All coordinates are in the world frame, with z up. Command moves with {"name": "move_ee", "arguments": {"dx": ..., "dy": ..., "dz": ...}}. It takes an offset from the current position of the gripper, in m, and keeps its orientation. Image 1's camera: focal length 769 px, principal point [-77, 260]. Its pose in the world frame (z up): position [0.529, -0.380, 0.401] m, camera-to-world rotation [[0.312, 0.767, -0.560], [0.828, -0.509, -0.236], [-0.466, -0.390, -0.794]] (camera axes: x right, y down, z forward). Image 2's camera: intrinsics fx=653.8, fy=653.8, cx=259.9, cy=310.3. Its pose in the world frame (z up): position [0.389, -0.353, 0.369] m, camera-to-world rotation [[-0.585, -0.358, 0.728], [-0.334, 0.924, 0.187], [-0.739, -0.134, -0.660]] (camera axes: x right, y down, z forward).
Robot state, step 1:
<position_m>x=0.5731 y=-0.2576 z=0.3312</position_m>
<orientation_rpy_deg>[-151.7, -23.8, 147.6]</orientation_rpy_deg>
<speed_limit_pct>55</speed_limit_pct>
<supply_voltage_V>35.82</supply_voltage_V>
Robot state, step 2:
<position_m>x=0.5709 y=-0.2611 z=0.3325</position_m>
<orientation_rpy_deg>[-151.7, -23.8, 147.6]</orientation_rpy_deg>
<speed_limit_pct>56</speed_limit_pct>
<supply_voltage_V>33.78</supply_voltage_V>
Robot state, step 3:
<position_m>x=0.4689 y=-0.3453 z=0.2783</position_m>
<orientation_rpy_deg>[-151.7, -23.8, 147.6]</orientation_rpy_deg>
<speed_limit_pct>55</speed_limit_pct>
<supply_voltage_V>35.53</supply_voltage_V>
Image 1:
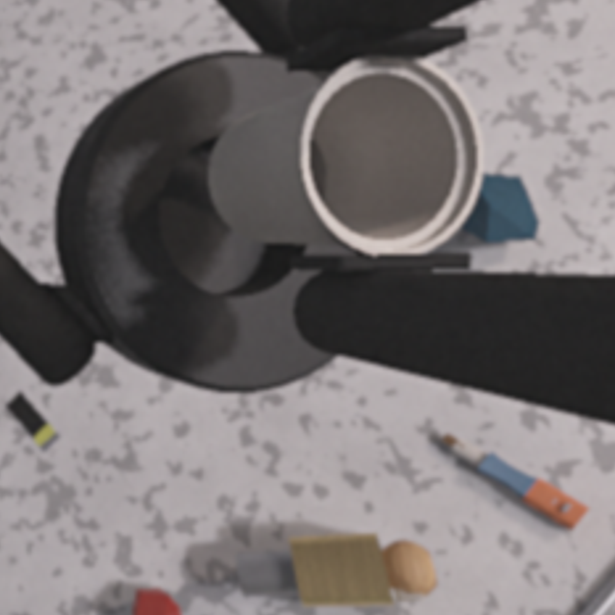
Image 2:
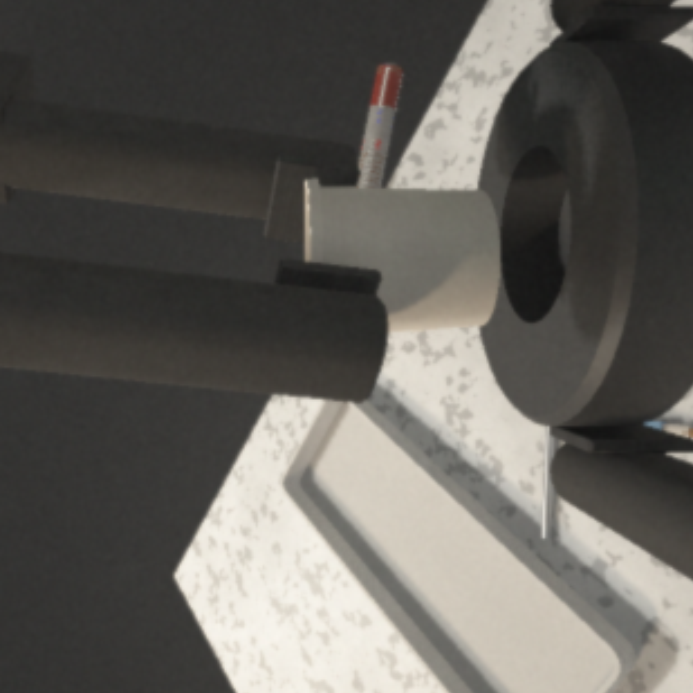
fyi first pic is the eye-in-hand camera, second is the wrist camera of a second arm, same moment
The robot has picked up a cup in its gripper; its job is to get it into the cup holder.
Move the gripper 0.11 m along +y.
{"name": "move_ee", "arguments": {"dx": 0.0000, "dy": 0.1100, "dz": 0.0000}}
